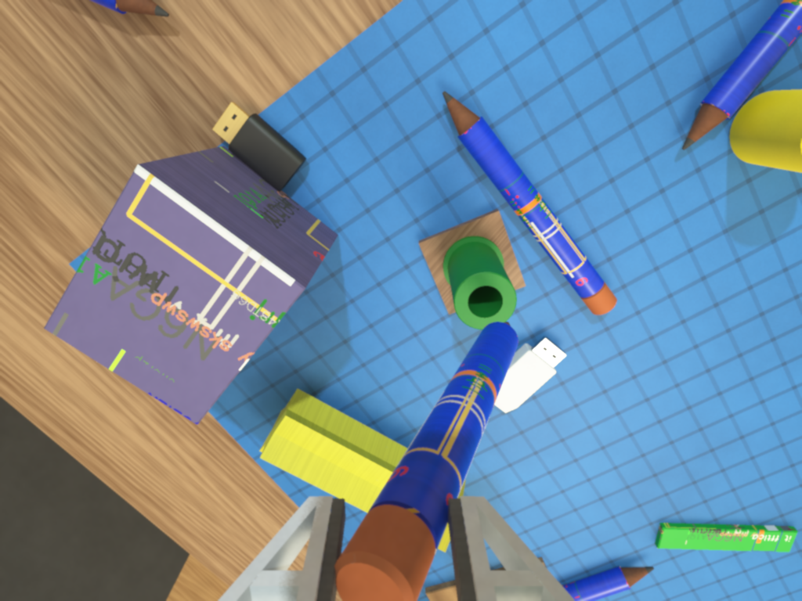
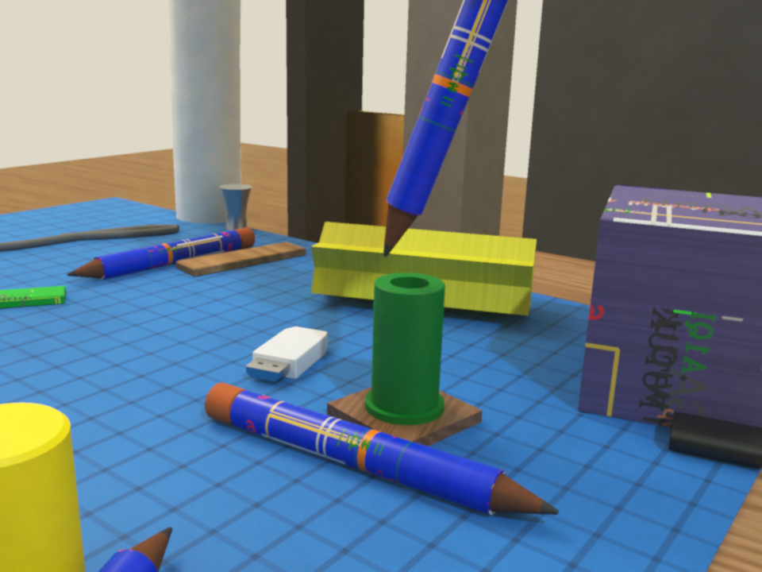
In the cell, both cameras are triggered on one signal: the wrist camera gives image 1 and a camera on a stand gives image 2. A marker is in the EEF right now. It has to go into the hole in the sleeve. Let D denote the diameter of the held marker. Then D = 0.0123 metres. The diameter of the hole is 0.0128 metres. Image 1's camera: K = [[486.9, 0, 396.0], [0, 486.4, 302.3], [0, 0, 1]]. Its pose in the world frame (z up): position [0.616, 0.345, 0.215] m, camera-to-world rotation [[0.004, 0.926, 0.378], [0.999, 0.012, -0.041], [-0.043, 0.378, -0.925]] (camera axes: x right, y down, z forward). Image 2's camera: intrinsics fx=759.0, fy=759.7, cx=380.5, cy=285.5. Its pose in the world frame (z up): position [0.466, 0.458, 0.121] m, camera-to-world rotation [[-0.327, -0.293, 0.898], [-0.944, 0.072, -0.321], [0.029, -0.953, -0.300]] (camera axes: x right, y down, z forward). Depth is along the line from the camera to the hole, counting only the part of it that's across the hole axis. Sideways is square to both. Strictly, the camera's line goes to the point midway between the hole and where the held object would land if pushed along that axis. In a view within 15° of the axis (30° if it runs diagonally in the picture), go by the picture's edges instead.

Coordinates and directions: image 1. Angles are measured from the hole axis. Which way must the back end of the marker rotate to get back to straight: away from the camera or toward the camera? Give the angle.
Away from the camera, 12°
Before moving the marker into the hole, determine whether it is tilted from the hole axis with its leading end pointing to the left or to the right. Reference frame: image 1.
right
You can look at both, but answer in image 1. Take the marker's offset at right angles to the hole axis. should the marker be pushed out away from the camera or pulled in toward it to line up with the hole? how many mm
pulled in toward the camera, 7 mm
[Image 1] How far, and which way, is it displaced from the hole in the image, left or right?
5 mm right
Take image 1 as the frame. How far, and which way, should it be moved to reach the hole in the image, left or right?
5 mm left
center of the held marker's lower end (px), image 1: (507, 323)
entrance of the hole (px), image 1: (485, 301)
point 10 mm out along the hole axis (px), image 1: (488, 312)
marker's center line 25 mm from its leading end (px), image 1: (494, 348)
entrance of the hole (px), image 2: (409, 282)
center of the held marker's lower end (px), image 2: (384, 256)
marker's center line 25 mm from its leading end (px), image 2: (413, 183)
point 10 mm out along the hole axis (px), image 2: (410, 252)
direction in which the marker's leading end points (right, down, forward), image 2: [-0.36, 0.90, 0.25]
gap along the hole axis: 8 mm
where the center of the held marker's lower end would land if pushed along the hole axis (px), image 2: (384, 279)
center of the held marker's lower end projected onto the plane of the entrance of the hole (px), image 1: (503, 314)
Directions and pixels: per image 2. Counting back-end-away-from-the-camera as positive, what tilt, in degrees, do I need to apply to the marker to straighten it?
-2 degrees
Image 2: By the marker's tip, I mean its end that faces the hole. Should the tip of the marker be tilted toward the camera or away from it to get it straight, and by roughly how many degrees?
Away from the camera, 2°
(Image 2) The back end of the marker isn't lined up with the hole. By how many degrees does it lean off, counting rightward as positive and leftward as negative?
+19°
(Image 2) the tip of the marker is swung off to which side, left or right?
left
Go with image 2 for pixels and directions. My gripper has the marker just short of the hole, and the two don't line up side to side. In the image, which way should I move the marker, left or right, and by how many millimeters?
Right, 8 mm
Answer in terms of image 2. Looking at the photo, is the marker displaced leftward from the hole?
Yes
